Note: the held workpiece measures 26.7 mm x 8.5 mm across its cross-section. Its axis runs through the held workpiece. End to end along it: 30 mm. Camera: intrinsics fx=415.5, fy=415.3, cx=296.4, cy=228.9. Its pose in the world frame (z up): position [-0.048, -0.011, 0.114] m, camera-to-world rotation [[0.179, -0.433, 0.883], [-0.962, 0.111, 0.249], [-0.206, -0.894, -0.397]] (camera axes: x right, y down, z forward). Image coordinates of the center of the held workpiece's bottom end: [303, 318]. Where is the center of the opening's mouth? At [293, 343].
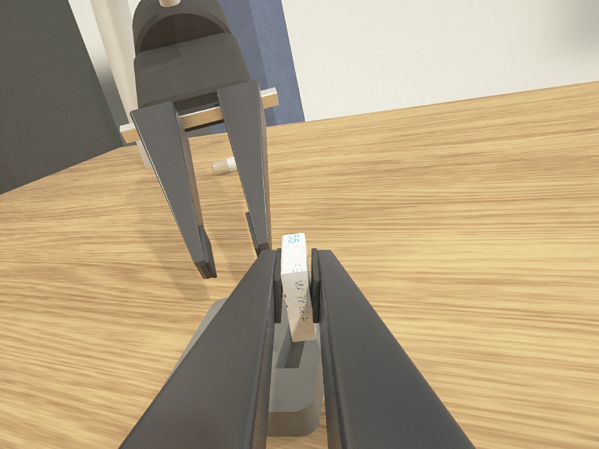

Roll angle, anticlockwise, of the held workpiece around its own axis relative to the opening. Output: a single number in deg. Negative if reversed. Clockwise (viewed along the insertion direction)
11

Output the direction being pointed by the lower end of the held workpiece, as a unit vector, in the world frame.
[0.03, 0.08, -1.00]

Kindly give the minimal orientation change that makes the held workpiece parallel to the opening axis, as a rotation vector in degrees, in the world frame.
[-5, 2, 0]

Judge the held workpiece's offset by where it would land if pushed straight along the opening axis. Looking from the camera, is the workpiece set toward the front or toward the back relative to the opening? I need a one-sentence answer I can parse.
It is set toward the front.

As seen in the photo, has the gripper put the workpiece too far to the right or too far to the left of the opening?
It has put it too far to the right.

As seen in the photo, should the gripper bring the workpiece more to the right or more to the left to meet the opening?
It should bring it more to the left.

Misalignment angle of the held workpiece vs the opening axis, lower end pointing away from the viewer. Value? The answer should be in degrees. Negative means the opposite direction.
3

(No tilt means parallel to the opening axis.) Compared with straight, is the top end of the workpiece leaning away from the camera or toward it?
Toward

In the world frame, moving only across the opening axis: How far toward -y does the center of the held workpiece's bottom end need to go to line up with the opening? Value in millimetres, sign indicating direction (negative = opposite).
-7.6

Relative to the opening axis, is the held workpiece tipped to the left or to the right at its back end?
right

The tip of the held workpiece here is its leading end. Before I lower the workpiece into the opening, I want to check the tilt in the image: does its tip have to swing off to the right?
Yes

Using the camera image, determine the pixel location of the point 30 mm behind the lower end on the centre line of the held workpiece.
[293, 251]

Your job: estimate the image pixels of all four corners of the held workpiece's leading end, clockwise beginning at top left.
[294, 300], [311, 298], [314, 339], [295, 341]

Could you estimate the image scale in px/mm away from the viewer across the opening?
1.6

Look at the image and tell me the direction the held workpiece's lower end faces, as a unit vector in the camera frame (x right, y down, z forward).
[0.13, 0.89, 0.44]

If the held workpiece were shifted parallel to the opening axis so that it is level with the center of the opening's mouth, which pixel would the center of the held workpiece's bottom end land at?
[310, 346]

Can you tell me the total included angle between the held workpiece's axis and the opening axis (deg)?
5°
